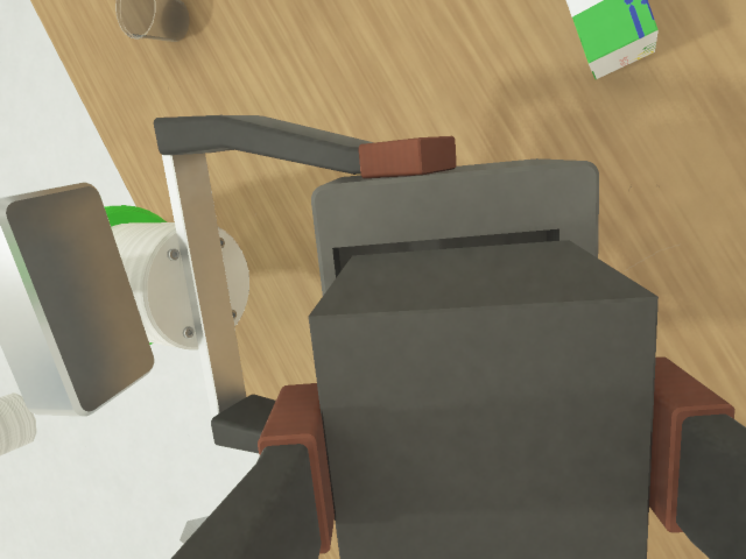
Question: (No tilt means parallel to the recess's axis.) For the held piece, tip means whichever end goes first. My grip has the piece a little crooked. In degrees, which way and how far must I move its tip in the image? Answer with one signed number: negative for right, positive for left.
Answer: 3°
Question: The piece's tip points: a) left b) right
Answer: b
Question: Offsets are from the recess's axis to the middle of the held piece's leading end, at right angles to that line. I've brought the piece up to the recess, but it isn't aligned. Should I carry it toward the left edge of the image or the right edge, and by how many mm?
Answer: The left edge, 3.2 mm
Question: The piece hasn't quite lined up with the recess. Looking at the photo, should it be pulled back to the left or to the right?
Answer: It should be pulled back to the left.
